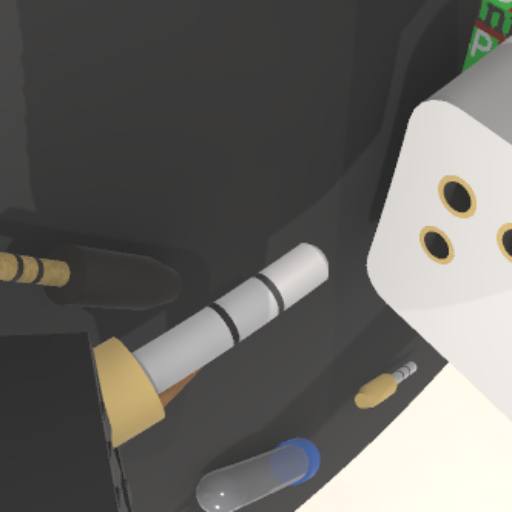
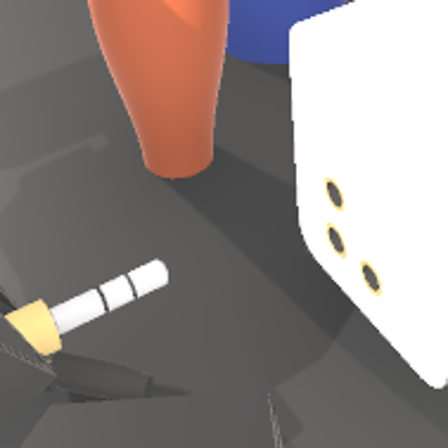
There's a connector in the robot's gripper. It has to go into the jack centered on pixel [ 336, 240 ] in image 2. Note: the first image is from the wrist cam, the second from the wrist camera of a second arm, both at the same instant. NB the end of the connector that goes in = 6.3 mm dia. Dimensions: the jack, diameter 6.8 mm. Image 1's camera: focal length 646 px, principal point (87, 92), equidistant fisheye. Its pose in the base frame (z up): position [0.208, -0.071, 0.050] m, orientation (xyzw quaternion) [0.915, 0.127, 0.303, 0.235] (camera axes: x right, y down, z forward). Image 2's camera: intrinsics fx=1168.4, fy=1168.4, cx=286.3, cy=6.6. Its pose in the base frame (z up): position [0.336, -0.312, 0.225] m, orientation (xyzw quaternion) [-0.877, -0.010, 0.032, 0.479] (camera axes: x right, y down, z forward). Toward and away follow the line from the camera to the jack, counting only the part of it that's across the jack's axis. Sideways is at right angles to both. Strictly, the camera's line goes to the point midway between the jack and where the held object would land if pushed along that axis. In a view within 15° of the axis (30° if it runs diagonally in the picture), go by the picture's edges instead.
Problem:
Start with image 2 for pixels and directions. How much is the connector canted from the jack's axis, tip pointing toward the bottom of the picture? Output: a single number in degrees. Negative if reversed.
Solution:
-1
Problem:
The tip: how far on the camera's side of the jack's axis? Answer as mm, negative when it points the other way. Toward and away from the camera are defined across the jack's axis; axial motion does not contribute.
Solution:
-11
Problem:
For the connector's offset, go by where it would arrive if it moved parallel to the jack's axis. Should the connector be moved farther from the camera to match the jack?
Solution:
No
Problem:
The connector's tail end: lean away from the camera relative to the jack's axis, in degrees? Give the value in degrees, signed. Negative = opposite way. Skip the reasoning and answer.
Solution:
-1
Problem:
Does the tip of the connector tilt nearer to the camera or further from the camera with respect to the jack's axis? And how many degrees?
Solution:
1° further
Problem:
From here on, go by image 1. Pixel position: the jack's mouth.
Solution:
(457, 197)
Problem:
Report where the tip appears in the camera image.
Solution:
(317, 258)
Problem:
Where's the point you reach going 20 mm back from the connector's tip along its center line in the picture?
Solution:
(203, 337)
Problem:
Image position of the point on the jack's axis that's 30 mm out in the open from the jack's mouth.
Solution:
(350, 285)
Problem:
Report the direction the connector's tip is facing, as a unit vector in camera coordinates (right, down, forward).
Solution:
[0.86, -0.42, 0.30]
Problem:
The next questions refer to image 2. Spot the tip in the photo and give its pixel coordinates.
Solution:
(164, 270)
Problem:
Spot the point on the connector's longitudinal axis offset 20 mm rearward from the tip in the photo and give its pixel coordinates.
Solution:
(89, 305)
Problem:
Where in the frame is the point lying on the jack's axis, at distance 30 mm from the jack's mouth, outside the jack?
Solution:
(230, 290)
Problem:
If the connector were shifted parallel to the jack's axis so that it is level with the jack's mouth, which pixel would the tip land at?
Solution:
(303, 207)
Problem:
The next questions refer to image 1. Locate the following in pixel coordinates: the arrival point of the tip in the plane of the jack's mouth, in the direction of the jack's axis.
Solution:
(476, 133)
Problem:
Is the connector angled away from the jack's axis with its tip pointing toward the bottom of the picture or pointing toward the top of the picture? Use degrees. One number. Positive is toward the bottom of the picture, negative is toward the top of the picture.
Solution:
0
